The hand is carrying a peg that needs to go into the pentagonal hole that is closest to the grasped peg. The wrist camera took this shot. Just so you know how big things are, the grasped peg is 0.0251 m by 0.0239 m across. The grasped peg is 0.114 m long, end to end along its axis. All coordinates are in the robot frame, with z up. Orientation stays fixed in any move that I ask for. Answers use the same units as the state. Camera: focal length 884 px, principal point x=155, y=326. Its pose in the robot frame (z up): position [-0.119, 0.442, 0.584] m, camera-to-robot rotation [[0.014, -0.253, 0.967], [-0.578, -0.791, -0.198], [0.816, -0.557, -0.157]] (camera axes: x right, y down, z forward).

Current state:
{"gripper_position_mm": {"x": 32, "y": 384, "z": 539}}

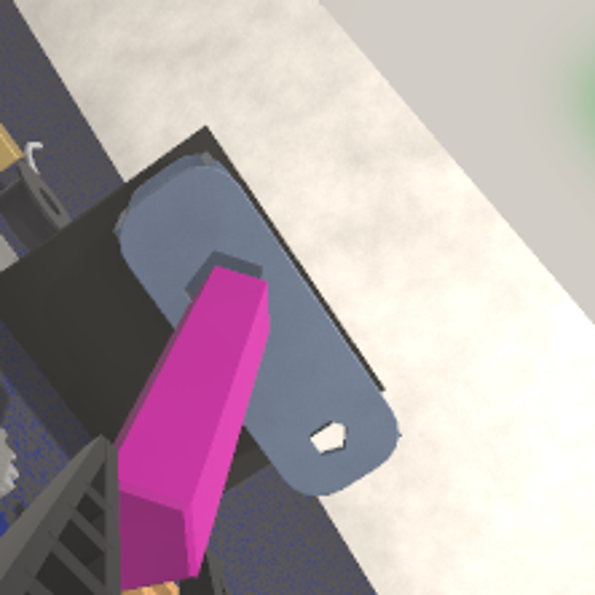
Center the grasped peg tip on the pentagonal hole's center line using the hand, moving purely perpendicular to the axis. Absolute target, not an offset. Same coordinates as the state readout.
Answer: {"x": 32, "y": 386, "z": 539}
